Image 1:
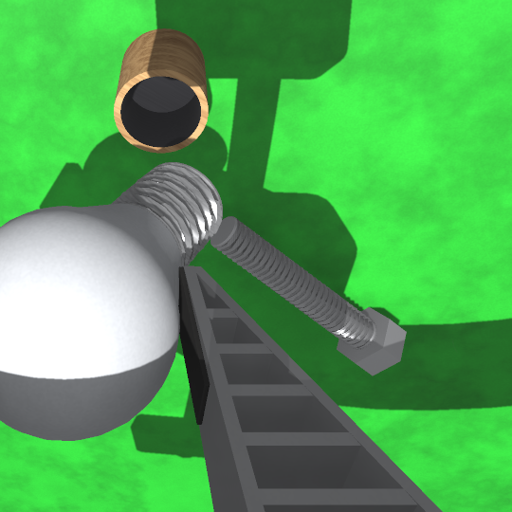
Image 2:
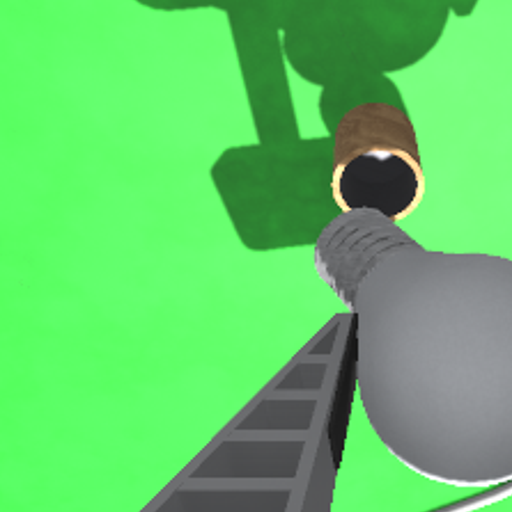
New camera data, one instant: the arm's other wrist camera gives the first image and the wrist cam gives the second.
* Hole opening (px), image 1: [160, 113]
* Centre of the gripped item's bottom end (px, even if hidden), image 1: [183, 200]
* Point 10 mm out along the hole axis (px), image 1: [159, 127]
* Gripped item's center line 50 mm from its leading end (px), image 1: [82, 301]
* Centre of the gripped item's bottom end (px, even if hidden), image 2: [353, 245]
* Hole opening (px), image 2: [378, 186]
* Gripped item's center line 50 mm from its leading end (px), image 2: [454, 347]
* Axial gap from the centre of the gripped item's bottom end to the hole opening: 42 mm
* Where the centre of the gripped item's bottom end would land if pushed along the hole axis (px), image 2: [354, 174]
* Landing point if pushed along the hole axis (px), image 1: [182, 128]

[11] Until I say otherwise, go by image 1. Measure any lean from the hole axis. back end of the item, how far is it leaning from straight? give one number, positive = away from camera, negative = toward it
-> -3°

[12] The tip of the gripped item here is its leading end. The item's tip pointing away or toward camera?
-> away

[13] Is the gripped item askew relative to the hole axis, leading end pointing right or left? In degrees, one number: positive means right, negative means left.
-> 28

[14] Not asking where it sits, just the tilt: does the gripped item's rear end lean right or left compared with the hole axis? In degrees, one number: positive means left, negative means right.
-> 28

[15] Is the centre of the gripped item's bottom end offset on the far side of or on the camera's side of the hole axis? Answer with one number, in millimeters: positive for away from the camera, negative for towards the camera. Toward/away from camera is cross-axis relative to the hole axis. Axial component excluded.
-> 6

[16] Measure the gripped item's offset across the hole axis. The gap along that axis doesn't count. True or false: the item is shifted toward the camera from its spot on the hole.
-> False

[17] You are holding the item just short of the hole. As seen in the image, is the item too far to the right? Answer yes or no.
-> Yes
